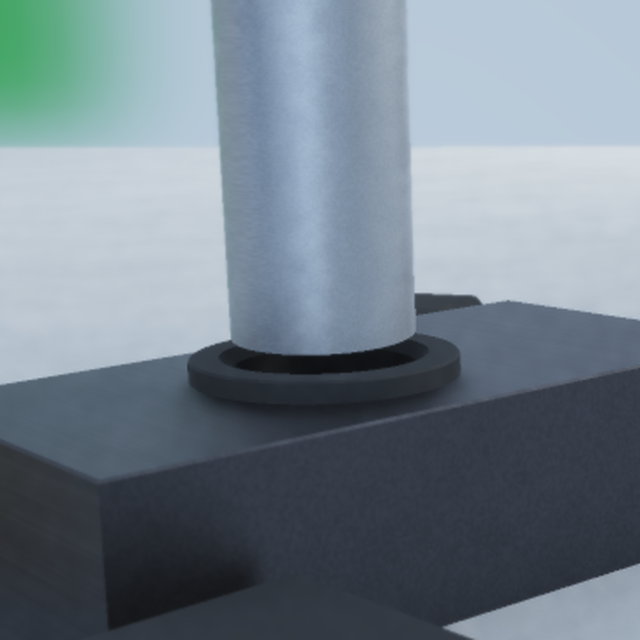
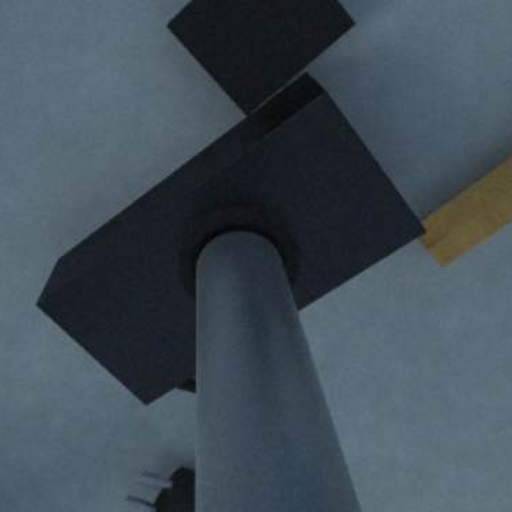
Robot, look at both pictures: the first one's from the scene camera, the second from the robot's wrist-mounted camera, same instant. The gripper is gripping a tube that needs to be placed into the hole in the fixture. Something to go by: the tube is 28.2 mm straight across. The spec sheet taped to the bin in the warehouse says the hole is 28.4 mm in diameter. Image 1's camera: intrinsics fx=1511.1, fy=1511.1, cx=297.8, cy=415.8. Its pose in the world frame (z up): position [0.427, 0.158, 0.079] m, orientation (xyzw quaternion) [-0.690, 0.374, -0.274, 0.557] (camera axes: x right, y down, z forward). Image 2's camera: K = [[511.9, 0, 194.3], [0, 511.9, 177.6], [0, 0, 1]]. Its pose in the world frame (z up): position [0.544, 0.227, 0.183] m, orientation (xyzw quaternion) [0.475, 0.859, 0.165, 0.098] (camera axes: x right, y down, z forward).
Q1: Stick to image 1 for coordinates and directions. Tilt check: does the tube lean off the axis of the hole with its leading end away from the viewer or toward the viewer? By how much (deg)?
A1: 3 deg away
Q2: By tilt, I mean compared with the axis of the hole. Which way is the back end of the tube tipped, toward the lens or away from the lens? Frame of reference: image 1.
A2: Toward the lens
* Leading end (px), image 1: (322, 332)
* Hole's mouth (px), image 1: (323, 352)
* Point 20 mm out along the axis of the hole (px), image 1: (319, 221)
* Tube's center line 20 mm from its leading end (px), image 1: (317, 201)
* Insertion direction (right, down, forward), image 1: [0.04, 0.97, 0.23]
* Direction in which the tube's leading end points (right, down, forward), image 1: [0.05, 0.96, 0.27]
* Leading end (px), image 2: (239, 270)
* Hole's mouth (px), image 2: (238, 265)
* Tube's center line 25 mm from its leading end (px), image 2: (246, 314)
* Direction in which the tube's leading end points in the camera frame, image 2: [0.00, -0.33, 0.94]
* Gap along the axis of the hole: 3.1 mm
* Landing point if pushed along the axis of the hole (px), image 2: (238, 265)
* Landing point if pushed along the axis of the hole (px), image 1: (323, 352)
